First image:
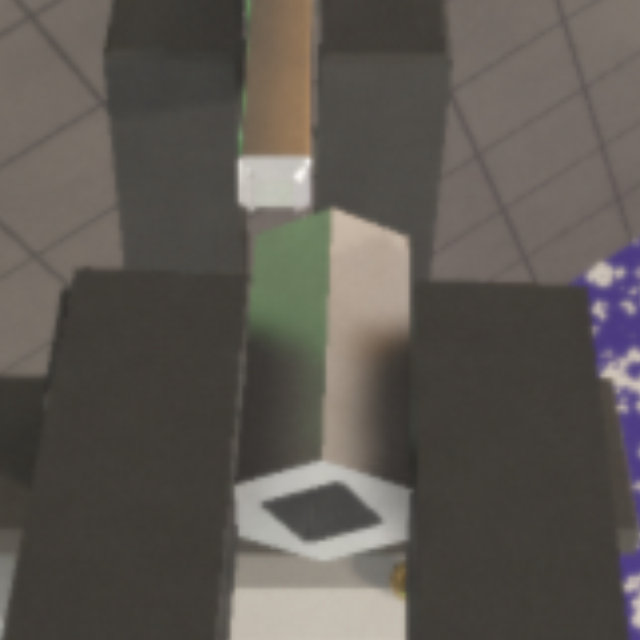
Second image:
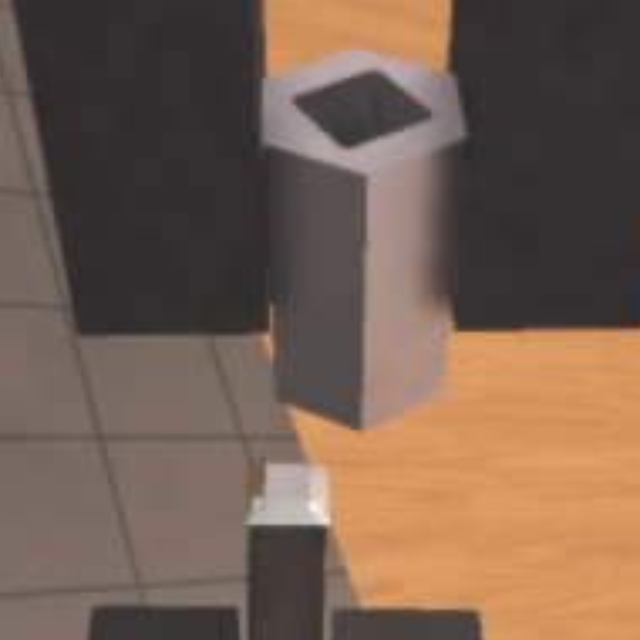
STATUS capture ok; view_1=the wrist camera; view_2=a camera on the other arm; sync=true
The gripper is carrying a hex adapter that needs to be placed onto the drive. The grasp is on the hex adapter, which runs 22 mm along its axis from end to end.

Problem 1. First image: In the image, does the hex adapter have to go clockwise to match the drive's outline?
Yes.

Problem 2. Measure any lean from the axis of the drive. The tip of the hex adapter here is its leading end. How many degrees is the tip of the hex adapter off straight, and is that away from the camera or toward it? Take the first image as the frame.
2°, toward the camera

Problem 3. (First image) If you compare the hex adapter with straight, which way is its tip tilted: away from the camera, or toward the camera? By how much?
Toward the camera, 2 degrees

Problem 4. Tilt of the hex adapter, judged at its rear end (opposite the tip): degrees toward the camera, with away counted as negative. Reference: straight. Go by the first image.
-2°

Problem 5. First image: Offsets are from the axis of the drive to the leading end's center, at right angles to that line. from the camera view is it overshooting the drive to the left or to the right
to the right

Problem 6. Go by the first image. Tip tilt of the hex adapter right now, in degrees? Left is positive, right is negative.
-2°

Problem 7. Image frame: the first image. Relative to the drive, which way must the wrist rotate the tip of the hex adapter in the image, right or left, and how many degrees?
Left, 2 degrees

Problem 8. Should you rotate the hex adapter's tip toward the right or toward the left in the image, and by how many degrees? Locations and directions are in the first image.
Toward the left, 2°

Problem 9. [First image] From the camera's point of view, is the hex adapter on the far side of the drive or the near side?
The near side

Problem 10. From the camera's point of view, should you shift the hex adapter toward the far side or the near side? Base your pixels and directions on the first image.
The far side
